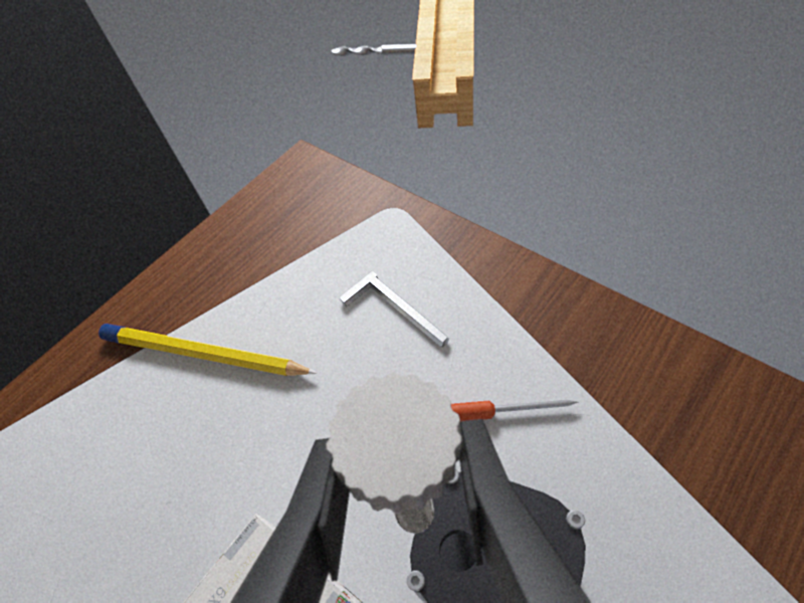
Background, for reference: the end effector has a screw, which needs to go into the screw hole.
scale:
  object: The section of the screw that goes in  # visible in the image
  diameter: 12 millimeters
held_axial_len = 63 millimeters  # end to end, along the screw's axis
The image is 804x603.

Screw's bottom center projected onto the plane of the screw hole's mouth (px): (420, 528)
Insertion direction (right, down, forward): [0.11, 0.56, 0.82]
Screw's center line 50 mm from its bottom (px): (399, 454)
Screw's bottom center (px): (414, 513)
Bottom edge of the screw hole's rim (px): (459, 571)
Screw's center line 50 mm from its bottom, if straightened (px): (394, 463)
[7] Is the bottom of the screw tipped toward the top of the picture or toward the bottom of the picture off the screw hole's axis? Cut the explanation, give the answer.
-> Down
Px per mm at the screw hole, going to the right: 3.0
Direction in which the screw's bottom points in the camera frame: [0.09, 0.59, 0.80]
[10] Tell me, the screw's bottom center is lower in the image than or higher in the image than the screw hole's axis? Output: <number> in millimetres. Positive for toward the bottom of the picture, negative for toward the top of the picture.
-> -7.1
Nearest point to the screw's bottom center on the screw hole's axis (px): (456, 538)
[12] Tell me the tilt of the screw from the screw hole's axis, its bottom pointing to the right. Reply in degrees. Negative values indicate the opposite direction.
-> -1
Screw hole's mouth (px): (458, 550)
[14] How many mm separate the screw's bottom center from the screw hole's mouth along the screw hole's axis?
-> Can't tell exactly from nearly end-on: about 15 to 36 mm. A side view would help.
